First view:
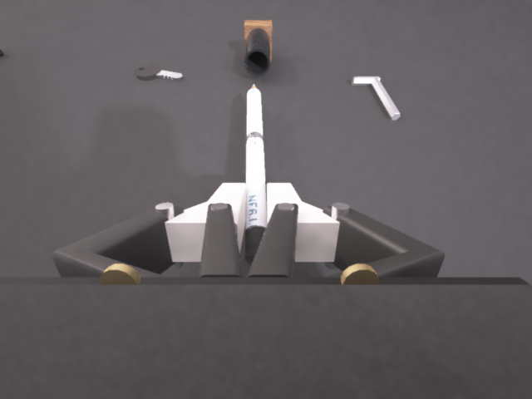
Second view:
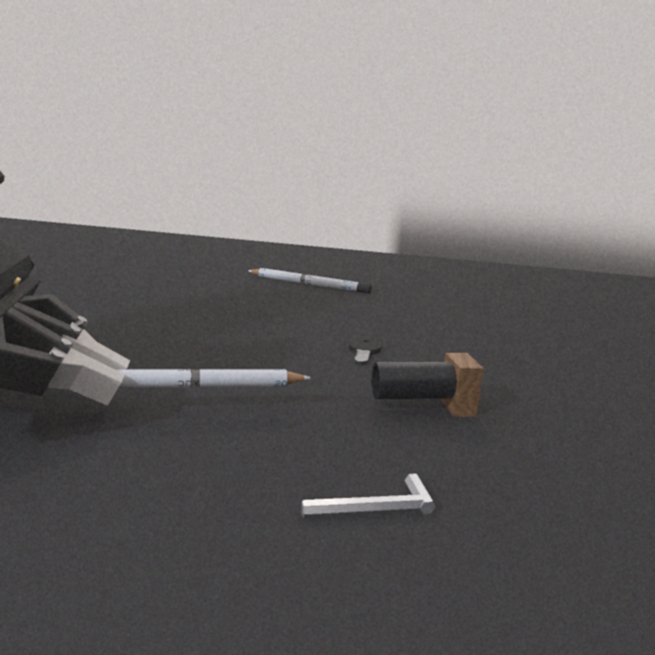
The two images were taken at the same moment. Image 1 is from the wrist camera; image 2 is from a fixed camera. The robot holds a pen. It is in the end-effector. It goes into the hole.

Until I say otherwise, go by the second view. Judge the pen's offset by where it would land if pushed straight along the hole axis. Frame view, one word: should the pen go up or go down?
down
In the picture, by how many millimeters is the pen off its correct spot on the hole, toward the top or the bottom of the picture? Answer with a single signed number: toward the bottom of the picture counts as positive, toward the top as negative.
-1 mm
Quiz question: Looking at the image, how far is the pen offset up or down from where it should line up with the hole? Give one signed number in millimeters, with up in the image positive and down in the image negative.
+1 mm
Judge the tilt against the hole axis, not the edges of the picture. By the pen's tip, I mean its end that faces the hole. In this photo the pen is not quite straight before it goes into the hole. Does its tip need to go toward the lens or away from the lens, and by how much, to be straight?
Toward the lens, 2.5°
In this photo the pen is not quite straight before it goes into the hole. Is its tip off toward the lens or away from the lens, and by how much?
Away from the lens, 2.5°
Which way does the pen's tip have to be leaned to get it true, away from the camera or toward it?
Toward
